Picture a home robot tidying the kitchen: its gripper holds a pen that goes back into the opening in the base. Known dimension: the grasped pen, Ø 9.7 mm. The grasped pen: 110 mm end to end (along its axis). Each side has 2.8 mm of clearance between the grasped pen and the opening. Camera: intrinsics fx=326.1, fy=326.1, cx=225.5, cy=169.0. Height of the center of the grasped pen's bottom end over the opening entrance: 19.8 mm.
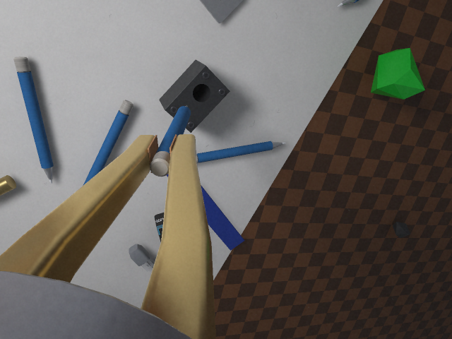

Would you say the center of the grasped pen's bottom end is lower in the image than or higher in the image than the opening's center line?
Lower
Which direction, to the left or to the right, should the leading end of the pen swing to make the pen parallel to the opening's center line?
Left
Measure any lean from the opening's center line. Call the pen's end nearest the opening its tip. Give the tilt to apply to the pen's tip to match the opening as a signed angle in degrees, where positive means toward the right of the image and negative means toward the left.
-18°
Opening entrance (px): (201, 93)
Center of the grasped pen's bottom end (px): (186, 106)
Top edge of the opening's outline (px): (201, 83)
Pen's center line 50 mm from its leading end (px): (177, 127)
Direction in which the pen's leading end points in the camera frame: [0.01, -0.44, 0.90]
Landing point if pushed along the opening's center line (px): (182, 100)
